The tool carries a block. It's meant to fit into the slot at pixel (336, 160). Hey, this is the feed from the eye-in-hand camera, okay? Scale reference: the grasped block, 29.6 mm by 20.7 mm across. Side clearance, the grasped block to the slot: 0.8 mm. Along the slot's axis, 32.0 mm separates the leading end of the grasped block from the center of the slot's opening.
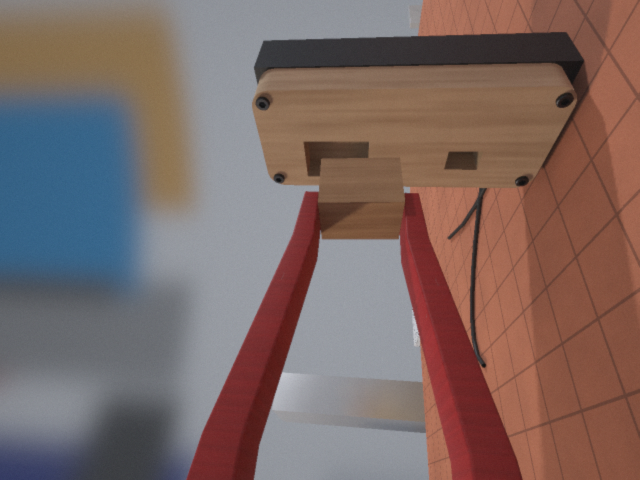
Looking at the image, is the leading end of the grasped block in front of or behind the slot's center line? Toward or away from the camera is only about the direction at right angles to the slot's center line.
In front
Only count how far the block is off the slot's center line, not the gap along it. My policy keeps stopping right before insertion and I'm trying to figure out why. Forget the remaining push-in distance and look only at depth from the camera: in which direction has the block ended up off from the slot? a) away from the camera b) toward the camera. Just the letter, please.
b
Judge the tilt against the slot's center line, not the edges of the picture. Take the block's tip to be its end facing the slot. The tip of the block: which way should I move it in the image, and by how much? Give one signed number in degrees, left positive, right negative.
-2°
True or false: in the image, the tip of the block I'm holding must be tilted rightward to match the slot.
True
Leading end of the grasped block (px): x=359, y=178
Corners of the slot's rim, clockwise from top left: x=303, y=141, x=369, y=141, x=367, y=177, x=307, y=176
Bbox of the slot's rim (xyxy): [303, 141, 369, 177]
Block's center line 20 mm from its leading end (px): x=360, y=215
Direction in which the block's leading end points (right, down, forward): [0.05, -0.81, 0.58]
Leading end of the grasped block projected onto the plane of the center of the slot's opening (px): x=361, y=128
